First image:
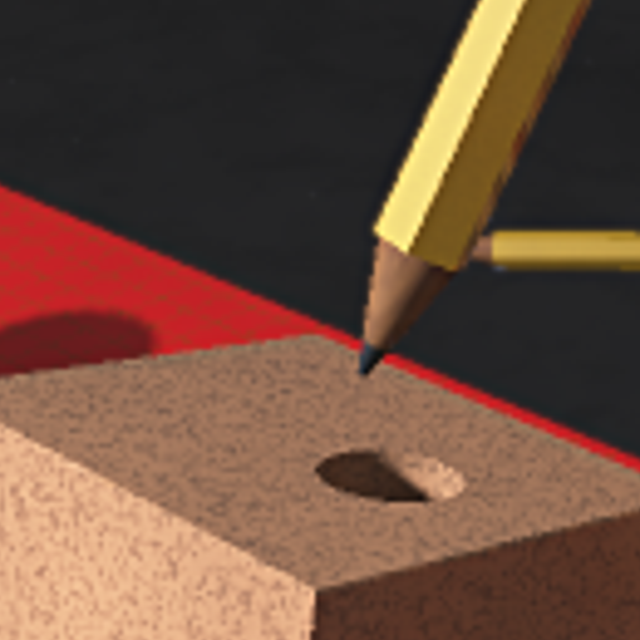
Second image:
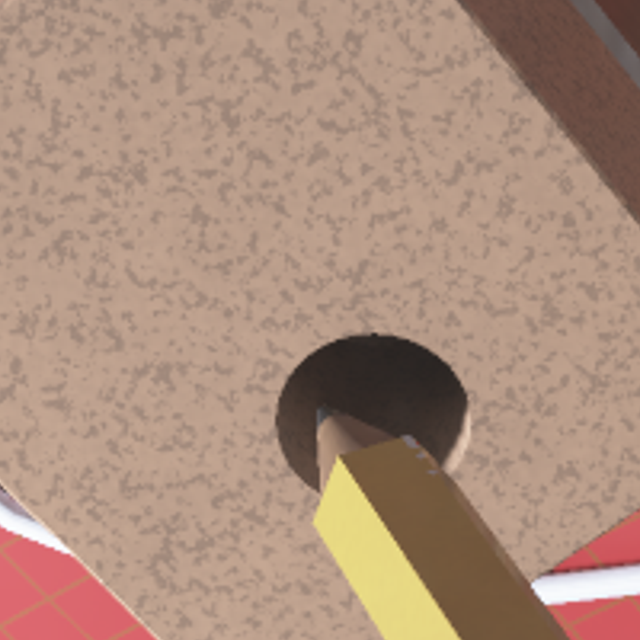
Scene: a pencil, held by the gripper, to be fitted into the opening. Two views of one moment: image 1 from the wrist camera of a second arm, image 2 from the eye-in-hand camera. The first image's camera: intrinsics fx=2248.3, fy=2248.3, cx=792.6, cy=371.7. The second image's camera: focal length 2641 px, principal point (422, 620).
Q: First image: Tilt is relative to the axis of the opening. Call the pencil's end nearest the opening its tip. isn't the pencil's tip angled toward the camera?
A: yes
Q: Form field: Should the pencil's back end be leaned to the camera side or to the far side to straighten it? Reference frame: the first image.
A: The back end should be leaned 2° to the camera side.
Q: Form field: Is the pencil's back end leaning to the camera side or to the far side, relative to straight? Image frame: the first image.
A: The back end leans 2° to the far side.
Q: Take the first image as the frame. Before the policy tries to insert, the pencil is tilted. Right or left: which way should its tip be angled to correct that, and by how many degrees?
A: Right, 17 degrees
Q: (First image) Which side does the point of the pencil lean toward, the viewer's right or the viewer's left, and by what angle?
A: The viewer's left, 17°
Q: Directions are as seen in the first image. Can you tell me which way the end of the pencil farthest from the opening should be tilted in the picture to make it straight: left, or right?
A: Left
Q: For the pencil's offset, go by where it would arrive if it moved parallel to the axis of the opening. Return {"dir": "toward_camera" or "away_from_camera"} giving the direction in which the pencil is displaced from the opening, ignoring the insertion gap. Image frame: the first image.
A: {"dir": "away_from_camera"}
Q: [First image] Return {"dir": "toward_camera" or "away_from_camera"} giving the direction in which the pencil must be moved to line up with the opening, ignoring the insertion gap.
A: {"dir": "toward_camera"}
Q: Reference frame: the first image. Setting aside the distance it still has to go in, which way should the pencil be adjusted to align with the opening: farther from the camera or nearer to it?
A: Nearer
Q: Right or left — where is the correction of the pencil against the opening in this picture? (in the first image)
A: Right
